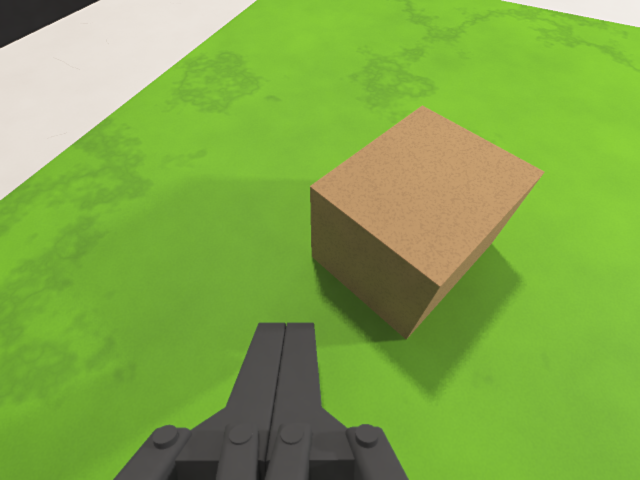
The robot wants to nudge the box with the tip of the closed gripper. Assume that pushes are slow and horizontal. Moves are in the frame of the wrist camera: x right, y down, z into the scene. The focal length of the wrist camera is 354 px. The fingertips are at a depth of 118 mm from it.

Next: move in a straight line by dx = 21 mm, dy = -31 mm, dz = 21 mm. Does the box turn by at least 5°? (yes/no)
yes
